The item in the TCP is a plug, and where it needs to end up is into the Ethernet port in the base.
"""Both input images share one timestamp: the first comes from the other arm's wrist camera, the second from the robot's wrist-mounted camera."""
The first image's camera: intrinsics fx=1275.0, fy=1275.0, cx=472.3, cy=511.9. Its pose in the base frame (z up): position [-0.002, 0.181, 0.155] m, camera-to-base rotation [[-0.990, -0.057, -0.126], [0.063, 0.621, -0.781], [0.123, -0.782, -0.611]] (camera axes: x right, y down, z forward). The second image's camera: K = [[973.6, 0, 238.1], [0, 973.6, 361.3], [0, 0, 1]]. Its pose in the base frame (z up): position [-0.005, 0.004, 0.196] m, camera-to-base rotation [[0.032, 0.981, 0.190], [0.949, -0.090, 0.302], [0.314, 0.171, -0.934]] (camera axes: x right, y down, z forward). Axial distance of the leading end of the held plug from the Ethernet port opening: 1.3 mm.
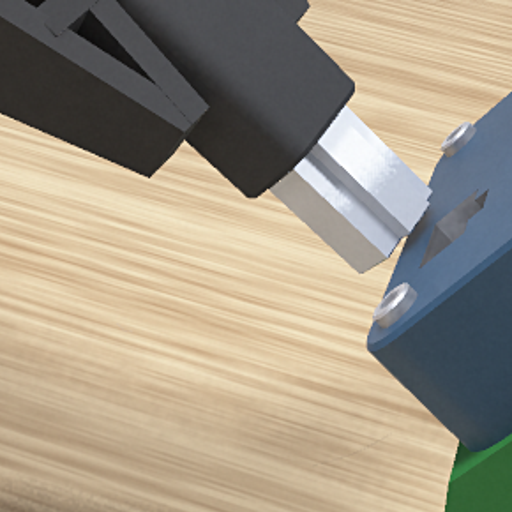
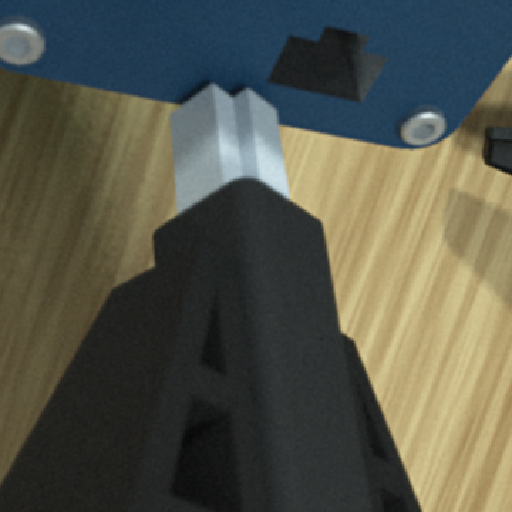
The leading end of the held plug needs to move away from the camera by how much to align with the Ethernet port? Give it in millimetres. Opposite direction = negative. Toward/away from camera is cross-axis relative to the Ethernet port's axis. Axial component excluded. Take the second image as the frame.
-4.0
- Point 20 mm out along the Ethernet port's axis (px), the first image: (321, 92)
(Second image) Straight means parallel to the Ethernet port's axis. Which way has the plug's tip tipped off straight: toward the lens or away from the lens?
Toward the lens, by 2°.
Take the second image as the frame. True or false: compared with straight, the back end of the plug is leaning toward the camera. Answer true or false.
false
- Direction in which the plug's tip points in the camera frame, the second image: [-0.10, -0.88, 0.47]
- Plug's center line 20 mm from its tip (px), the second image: (242, 267)
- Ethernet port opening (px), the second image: (326, 70)
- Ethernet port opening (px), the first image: (449, 228)
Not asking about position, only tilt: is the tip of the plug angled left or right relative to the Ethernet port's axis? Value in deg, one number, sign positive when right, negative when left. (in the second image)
0
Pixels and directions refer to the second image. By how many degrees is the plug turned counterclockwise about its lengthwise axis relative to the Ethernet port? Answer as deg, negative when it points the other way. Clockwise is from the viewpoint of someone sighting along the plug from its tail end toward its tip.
-29
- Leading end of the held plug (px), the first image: (397, 234)
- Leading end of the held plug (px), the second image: (225, 122)
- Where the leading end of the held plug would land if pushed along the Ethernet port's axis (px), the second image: (224, 113)
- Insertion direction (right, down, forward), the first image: [0.67, 0.64, 0.37]
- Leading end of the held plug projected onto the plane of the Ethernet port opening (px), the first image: (405, 242)
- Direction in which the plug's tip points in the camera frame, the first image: [0.70, 0.61, 0.38]
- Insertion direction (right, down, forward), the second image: [-0.09, -0.86, 0.51]
